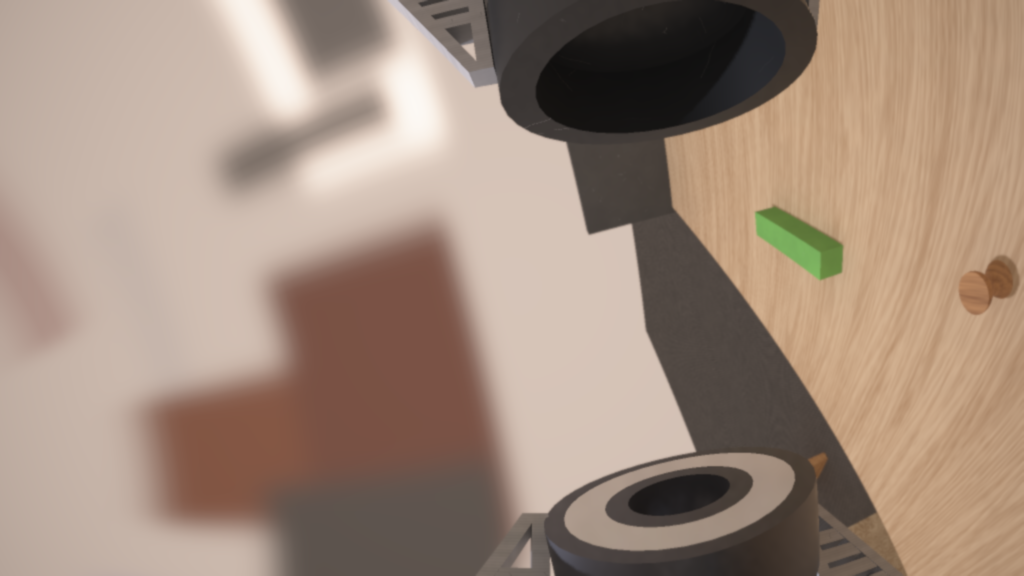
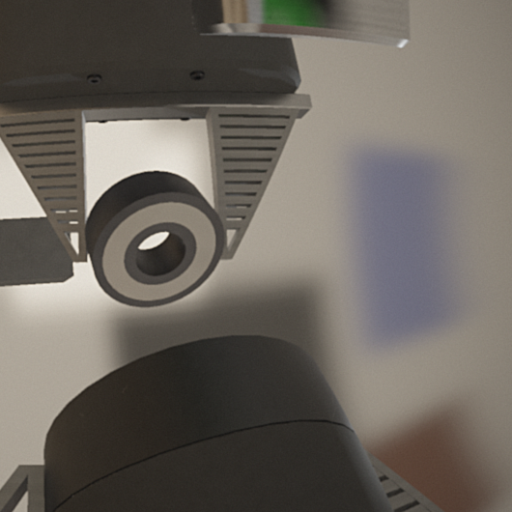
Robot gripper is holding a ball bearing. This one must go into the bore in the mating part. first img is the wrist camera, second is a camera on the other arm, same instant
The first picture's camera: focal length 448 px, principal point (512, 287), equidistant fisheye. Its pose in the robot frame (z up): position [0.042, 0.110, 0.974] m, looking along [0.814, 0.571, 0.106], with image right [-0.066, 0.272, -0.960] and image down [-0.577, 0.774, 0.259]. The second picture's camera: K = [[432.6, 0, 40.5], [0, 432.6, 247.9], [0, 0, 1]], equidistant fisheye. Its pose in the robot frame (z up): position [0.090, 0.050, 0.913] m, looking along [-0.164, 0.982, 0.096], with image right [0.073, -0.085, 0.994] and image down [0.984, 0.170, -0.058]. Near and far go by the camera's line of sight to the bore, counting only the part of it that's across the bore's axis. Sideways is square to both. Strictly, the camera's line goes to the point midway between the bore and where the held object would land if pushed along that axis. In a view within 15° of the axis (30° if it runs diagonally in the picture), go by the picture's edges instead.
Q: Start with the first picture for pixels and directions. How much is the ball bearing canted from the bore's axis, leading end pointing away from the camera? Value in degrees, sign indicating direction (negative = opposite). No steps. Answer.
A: 2.2
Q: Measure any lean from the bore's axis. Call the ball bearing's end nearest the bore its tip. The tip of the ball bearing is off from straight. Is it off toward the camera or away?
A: away
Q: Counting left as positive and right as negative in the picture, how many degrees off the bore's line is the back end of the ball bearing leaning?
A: -5.0°
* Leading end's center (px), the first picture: (678, 493)
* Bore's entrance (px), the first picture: (663, 81)
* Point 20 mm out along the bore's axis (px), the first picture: (692, 188)
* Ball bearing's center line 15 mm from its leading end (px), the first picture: (689, 569)
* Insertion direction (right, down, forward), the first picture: [-0.14, -0.99, 0.09]
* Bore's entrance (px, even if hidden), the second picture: (190, 441)
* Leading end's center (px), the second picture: (161, 255)
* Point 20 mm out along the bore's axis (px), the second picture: (169, 369)
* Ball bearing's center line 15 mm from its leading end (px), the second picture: (148, 230)
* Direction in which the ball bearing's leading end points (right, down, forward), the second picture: [0.07, 0.57, -0.82]
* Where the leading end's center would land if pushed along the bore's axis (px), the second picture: (231, 436)
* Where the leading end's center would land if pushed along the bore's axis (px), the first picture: (613, 86)
